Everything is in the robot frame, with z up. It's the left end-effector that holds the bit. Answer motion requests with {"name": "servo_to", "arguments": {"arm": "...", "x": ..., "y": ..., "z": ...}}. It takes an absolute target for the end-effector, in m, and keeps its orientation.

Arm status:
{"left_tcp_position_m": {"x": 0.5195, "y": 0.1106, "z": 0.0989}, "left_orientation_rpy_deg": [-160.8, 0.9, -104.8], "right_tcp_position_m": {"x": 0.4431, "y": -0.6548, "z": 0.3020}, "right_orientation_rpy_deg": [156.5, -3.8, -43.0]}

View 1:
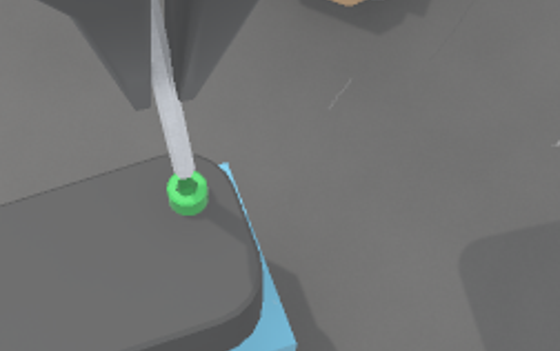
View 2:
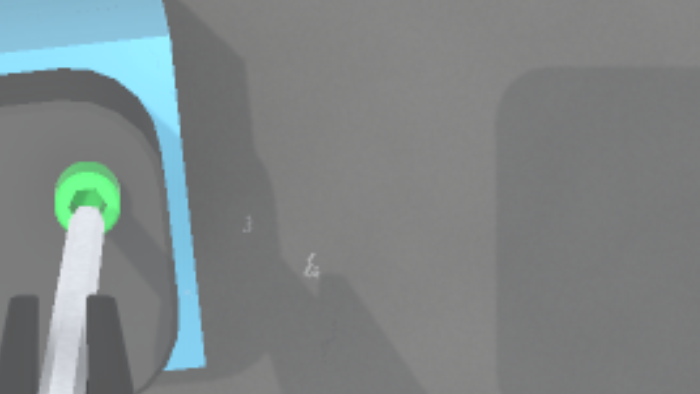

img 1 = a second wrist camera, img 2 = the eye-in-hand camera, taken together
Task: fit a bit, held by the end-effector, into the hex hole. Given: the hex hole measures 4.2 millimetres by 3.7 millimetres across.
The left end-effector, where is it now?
{"x": 0.5195, "y": 0.1106, "z": 0.0989}
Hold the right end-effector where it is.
{"name": "servo_to", "arguments": {"arm": "right", "x": 0.4431, "y": -0.6548, "z": 0.3020}}
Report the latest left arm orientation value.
[-160.8, 0.9, -104.8]
